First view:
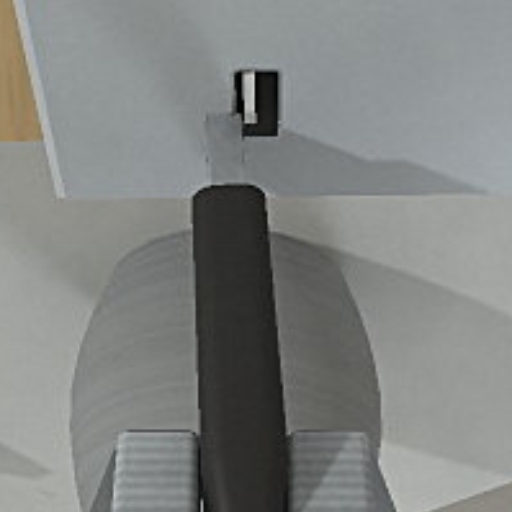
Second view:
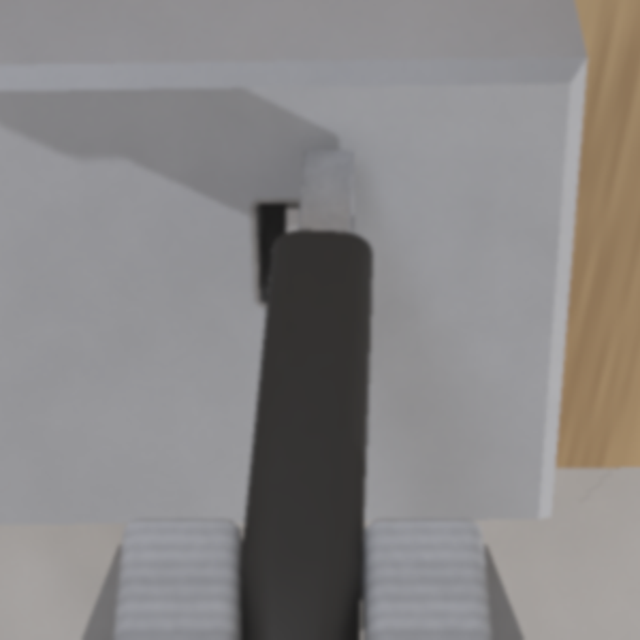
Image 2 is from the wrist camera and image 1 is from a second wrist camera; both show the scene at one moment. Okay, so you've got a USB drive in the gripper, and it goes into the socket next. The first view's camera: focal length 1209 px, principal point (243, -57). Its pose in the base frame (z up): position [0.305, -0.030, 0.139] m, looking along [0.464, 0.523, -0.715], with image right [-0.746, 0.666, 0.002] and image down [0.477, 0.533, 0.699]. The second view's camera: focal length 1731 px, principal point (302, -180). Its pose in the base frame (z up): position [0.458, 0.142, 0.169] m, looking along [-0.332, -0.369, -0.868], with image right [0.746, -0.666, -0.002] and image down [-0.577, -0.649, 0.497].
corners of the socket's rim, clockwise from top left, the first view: (234, 70), (278, 70), (278, 136), (236, 136)
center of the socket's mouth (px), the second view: (285, 253)
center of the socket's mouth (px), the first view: (256, 104)
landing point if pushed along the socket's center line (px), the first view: (223, 140)
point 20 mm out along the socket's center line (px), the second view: (282, 426)
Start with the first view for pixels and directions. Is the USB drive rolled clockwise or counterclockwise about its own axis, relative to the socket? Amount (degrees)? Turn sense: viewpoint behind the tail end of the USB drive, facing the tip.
clockwise, 1°
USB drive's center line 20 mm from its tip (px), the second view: (317, 374)
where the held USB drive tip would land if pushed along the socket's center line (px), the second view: (329, 194)
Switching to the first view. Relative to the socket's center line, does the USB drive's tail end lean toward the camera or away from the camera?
toward
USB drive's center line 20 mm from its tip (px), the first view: (232, 286)
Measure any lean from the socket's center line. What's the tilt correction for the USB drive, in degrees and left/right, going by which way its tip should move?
3° right
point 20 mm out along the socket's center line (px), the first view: (258, 251)
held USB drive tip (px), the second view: (329, 197)
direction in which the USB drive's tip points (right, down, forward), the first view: [-0.06, -0.67, 0.74]
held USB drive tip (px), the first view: (223, 144)
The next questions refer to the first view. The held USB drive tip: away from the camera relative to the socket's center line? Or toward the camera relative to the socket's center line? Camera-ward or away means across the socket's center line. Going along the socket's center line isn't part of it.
away
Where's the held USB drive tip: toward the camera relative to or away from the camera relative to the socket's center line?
away
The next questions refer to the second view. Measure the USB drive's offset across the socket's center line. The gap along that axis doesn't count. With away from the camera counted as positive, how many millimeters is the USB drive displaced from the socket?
-7.3 mm
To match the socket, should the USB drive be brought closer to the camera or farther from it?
Farther
